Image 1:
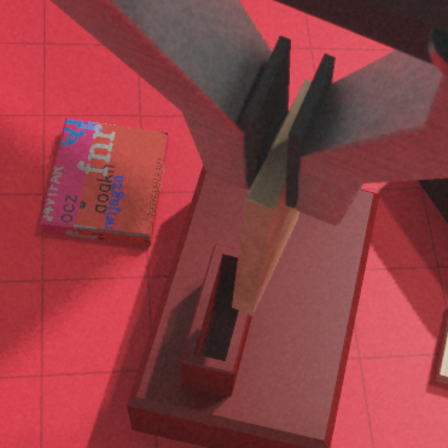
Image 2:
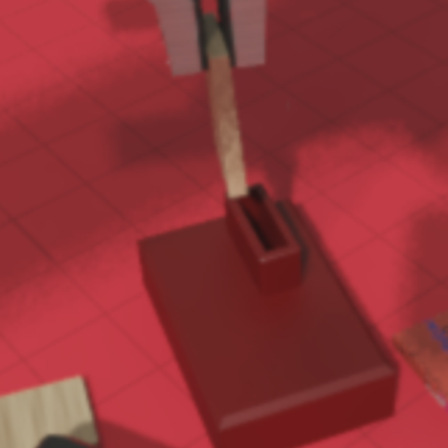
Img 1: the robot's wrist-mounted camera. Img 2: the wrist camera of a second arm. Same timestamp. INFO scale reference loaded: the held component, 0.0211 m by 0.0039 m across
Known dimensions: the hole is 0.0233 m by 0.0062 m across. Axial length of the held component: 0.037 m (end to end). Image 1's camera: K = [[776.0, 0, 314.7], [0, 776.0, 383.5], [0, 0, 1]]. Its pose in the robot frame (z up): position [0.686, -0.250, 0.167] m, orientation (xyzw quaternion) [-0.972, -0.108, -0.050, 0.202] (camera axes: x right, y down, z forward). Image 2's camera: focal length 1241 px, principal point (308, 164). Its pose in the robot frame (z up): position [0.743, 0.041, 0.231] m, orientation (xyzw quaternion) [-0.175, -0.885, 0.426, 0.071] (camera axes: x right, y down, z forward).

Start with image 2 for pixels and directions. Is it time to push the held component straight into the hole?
Not yet. Swing the held component's rear end 3° right and 4° closer to the camera, pivoting on its leading end. Turn it 10° counterclockwise, as seen from its rear end. Move the held component 0.62 cm right and 0.28 cm farther from the camera. Then push it straight in.
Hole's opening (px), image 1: (223, 306)
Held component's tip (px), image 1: (265, 262)
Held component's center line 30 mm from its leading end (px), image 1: (284, 169)
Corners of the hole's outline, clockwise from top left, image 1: (222, 253), (252, 260), (225, 361), (193, 354)
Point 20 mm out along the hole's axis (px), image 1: (227, 252)
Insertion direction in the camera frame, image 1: [-0.14, 0.38, 0.91]
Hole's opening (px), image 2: (260, 219)
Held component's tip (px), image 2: (231, 170)
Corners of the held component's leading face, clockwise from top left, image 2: (216, 148), (232, 145), (247, 194), (230, 197)
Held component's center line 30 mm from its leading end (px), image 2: (215, 60)
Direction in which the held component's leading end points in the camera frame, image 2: [0.08, 0.82, 0.57]
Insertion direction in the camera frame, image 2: [0.02, 0.78, 0.63]
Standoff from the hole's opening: 1.82 cm
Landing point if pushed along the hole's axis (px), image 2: (236, 228)
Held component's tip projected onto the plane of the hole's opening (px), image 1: (258, 310)
